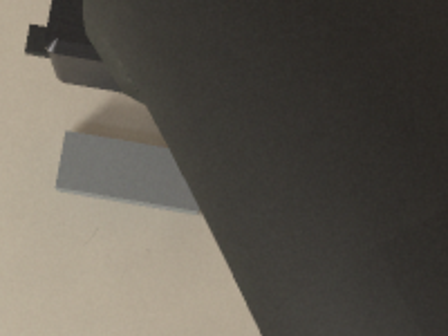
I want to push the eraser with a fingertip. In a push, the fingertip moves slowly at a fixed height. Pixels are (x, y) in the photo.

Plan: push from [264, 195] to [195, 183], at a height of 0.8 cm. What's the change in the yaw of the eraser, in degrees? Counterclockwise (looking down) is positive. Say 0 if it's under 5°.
0
